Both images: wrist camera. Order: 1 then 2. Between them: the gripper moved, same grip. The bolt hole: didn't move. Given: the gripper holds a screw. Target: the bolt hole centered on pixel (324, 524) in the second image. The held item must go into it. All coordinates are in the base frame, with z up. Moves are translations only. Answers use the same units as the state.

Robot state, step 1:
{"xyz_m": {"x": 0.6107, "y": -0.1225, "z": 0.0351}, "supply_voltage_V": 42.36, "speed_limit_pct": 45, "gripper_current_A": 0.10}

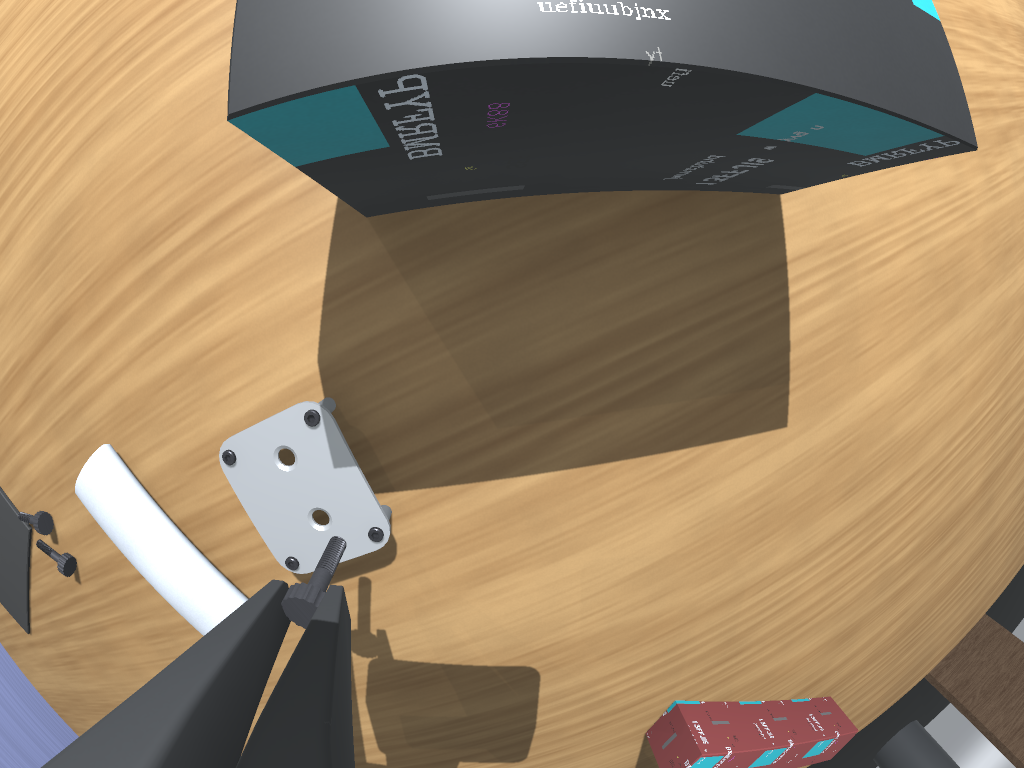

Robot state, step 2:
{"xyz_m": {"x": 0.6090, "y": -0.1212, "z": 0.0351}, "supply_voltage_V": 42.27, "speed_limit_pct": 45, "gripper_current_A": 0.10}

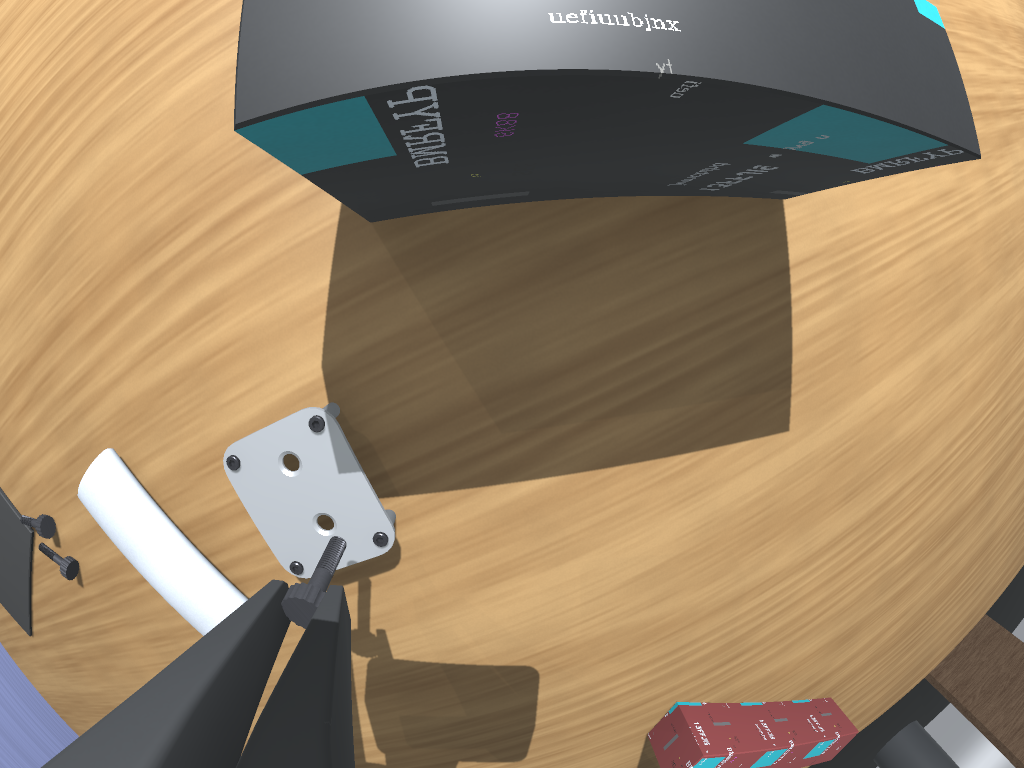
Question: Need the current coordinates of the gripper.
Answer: {"x": 0.6090, "y": -0.1212, "z": 0.0351}
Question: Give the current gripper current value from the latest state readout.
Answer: 0.10 A
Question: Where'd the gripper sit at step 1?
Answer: {"x": 0.6107, "y": -0.1225, "z": 0.0351}
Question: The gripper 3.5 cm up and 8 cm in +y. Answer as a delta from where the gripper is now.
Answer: {"x": 0.0000, "y": 0.0800, "z": 0.0350}
